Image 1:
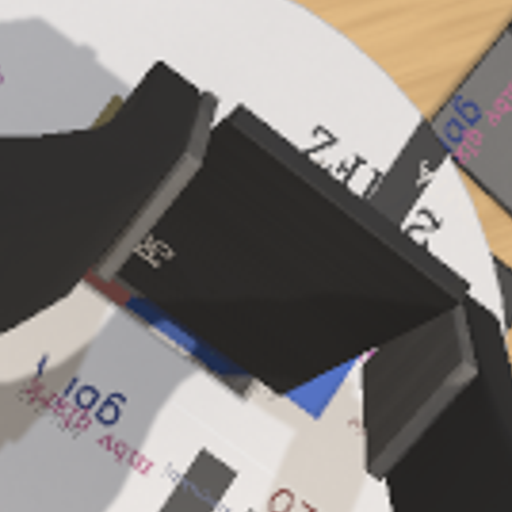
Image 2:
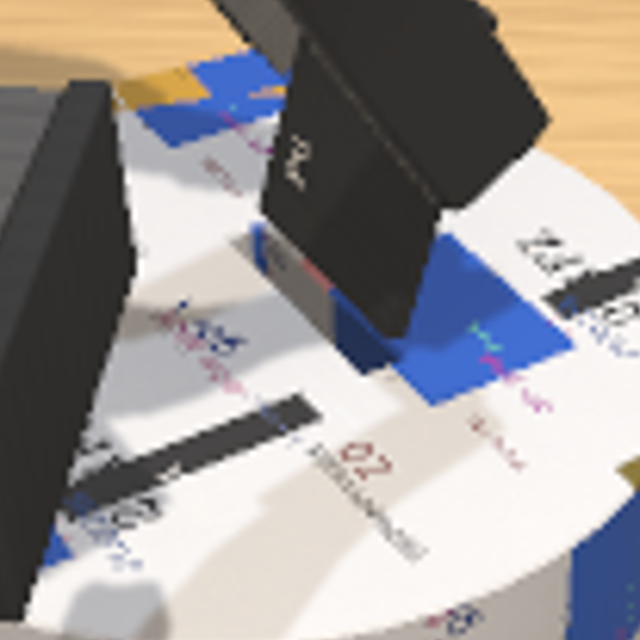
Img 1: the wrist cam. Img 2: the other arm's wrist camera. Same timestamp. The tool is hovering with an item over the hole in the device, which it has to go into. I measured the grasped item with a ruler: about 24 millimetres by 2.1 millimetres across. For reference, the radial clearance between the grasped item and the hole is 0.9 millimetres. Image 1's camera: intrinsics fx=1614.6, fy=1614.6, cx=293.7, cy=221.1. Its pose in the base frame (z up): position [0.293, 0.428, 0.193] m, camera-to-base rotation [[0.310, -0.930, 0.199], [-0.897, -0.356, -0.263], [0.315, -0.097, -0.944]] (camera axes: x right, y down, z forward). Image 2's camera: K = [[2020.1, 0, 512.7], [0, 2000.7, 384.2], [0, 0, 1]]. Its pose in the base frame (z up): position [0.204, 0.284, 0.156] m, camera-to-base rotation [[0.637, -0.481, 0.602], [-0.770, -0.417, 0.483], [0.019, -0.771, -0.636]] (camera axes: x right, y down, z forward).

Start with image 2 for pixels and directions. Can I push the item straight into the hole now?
Not yet. Tilt the item's back end 16° left and 8° to the near side, pivoting on its leading end. Move the item 1.7 mm left and 2.2 mm to the far side. Then push it straight in.

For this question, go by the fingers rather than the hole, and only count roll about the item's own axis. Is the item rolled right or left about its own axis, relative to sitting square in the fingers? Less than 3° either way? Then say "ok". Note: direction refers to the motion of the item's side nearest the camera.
ok
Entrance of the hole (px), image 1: (150, 304)
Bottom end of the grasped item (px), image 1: (186, 315)
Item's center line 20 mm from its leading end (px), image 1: (283, 251)
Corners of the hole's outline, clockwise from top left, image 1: (55, 209), (265, 364), (243, 397), (31, 242)
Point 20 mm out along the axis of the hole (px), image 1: (204, 293)
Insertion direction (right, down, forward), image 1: [-0.31, 0.10, 0.94]
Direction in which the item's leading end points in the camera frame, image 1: [-0.47, 0.32, 0.82]
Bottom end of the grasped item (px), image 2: (328, 273)
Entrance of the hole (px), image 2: (311, 294)
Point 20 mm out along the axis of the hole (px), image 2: (301, 117)
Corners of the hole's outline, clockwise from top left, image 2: (228, 236), (263, 224), (400, 357), (363, 372)
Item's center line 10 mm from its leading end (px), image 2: (352, 180)
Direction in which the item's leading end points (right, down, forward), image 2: [-0.27, 0.83, 0.48]
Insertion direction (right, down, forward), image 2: [-0.02, 0.77, 0.64]
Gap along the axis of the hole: 4.1 mm
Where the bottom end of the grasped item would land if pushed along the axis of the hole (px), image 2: (329, 307)
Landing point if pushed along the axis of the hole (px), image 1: (175, 317)

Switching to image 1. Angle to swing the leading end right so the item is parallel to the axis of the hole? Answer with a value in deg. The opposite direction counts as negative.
10

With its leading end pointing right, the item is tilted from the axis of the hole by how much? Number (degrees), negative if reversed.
-10

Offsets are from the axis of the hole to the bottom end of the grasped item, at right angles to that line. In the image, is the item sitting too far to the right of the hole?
Yes

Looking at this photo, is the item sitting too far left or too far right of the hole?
It's sitting too far right.
